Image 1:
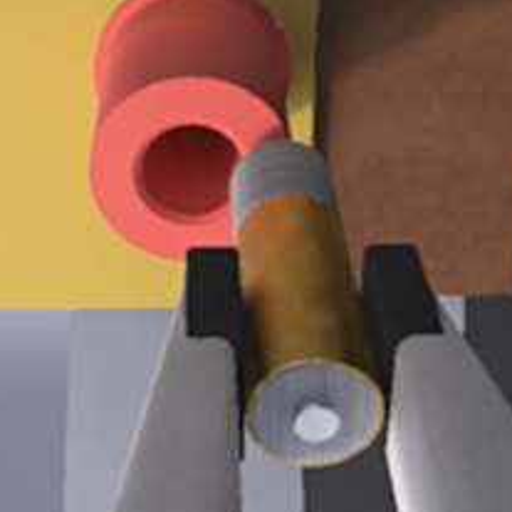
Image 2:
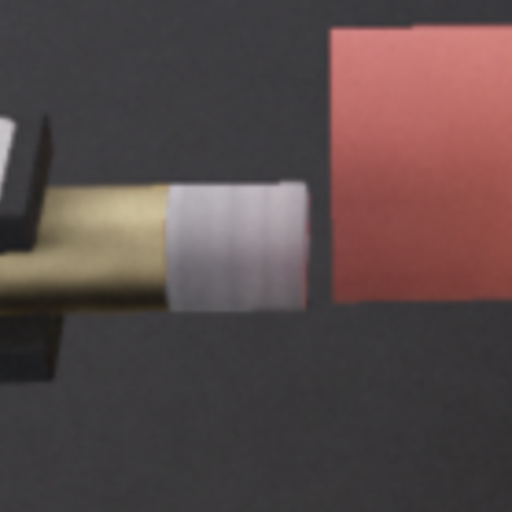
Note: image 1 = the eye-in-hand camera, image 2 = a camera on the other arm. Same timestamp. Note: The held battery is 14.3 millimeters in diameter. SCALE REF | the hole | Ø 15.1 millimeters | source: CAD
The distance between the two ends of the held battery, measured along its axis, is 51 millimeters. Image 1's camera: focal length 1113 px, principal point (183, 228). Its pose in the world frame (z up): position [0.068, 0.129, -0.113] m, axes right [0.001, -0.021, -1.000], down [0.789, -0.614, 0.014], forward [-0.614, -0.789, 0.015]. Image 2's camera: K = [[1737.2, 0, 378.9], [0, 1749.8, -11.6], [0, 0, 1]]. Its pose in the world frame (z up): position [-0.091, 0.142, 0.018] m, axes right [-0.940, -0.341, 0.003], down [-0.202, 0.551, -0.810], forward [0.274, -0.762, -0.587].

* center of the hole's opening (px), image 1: (192, 174)
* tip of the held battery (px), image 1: (281, 183)
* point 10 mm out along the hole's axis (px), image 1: (192, 208)
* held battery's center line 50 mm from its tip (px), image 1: (315, 416)
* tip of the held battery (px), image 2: (308, 246)
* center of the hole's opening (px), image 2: (332, 164)
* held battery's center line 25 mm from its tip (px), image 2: (91, 250)
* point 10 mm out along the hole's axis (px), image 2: (242, 166)
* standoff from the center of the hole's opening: 3.0 mm
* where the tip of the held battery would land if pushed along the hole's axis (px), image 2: (333, 246)
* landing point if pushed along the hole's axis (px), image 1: (279, 173)

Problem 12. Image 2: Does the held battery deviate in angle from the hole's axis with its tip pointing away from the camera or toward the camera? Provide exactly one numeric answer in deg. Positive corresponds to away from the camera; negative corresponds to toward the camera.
0

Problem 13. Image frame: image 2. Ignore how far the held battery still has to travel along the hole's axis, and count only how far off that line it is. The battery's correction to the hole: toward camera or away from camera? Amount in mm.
Toward camera, 8.7 mm.
